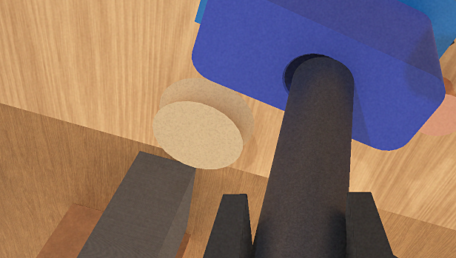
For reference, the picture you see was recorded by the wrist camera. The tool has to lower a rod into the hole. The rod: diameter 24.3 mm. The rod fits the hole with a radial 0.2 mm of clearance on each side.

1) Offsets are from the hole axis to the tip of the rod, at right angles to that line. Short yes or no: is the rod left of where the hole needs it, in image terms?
No
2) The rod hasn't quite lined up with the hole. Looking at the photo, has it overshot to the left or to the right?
It has overshot to the right.
